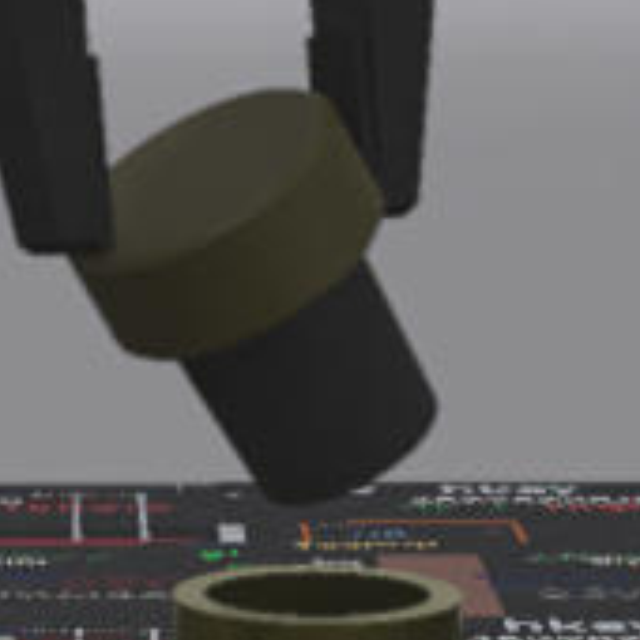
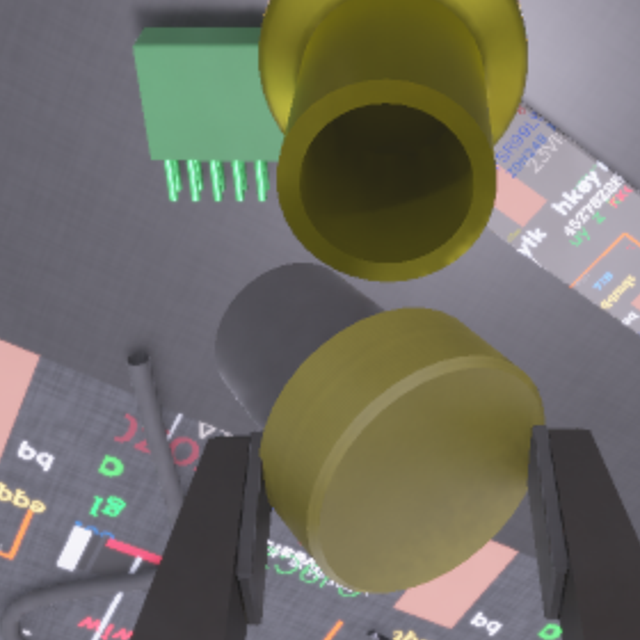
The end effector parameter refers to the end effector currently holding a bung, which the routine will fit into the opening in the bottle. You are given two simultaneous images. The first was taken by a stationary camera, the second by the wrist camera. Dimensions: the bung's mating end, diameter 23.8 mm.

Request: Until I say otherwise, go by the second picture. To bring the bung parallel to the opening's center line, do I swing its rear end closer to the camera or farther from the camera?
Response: farther
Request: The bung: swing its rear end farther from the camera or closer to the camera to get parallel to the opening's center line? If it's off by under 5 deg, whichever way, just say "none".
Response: farther
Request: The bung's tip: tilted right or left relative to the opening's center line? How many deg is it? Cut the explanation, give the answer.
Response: 32 deg left
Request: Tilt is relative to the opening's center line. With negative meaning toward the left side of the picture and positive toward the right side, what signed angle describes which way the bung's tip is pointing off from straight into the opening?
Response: -32°
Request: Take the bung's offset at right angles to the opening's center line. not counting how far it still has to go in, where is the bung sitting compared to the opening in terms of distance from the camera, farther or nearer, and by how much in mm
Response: farther, 18.3 mm
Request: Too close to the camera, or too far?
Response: Too far.
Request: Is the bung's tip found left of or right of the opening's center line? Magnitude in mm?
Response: 11.4 mm left
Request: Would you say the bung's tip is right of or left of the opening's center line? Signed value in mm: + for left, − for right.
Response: +11.4
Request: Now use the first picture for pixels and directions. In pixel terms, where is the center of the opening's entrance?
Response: (317, 593)
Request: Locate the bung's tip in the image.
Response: (347, 443)
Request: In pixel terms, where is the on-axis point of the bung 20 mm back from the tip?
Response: (268, 304)
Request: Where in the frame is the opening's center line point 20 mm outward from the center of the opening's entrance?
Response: (319, 412)
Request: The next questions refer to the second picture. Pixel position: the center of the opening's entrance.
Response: (386, 187)
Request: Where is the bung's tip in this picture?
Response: (287, 334)
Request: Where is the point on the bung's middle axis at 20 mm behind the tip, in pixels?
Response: (358, 406)
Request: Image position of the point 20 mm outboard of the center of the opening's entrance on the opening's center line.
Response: (382, 259)
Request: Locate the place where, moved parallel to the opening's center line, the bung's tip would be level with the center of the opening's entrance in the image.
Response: (295, 286)
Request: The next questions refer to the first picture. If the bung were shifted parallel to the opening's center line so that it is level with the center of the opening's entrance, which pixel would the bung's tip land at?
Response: (346, 555)
